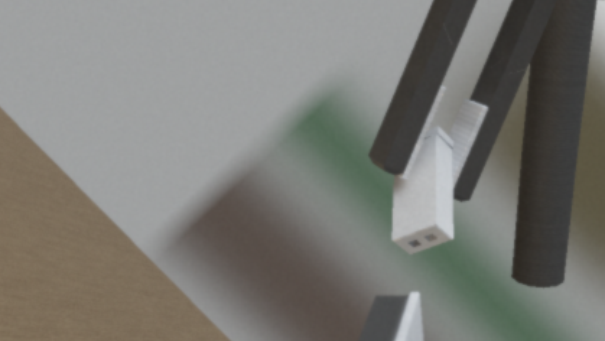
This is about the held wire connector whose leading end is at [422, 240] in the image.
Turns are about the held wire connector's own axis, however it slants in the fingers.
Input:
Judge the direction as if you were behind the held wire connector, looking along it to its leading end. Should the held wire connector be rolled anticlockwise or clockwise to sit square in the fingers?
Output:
Clockwise

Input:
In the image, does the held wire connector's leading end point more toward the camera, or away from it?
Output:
Toward

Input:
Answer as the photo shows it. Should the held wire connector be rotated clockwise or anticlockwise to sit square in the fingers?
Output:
Anticlockwise
